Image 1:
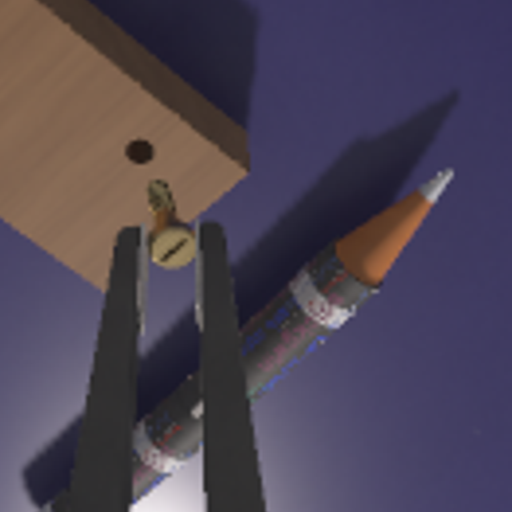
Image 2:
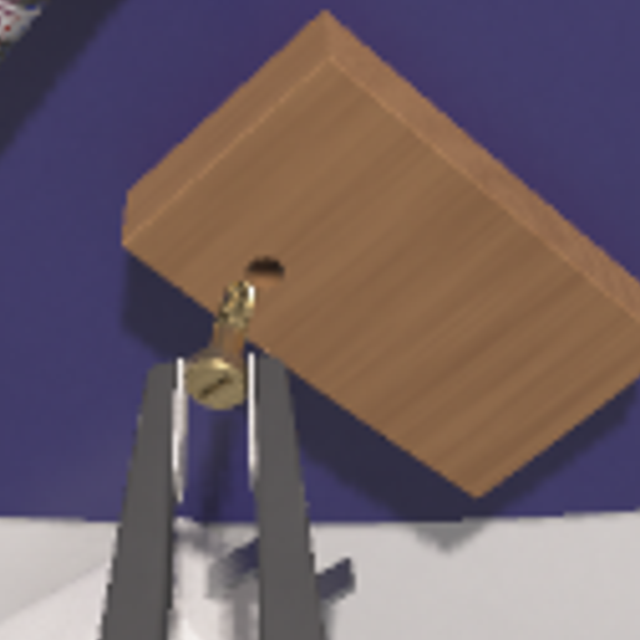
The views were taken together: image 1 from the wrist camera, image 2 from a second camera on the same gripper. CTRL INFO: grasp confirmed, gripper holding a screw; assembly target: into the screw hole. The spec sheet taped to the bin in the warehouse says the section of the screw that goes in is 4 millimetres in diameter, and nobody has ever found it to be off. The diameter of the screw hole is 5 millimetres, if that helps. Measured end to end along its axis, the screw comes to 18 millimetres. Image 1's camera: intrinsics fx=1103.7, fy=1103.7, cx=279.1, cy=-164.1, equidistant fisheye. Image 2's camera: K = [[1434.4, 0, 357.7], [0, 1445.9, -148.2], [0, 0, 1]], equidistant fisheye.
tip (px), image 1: [157, 188]
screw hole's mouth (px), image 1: [140, 151]
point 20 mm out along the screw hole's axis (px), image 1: [134, 221]
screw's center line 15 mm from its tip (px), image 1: [171, 239]
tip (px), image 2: [240, 292]
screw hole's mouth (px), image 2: [265, 272]
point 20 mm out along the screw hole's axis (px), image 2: [268, 370]
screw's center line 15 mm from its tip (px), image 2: [219, 371]
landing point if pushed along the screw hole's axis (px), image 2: [241, 258]
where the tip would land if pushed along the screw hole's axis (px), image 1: [159, 163]

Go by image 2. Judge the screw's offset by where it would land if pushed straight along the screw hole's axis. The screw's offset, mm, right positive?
-3.2 mm

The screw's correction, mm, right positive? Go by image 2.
3.2 mm

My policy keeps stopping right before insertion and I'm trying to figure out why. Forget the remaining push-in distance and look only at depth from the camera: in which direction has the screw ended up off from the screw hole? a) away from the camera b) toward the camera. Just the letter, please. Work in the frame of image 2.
b

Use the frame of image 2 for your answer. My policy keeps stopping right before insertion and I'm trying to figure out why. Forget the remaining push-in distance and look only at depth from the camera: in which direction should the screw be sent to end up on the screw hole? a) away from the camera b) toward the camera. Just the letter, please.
a

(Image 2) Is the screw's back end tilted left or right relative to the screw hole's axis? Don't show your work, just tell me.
left

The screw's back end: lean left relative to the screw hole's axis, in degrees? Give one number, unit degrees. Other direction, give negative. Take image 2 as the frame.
10
